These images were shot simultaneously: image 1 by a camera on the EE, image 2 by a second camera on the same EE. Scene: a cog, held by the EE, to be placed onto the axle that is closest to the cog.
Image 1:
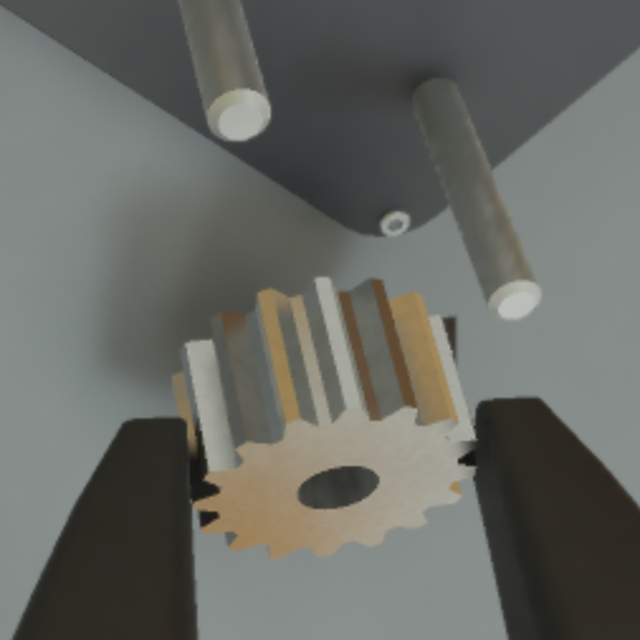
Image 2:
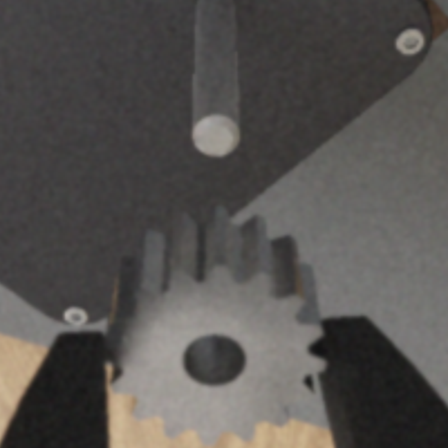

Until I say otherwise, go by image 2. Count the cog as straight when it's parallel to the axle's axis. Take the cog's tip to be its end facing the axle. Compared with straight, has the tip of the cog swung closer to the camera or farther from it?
farther
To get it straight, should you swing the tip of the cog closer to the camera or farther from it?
closer
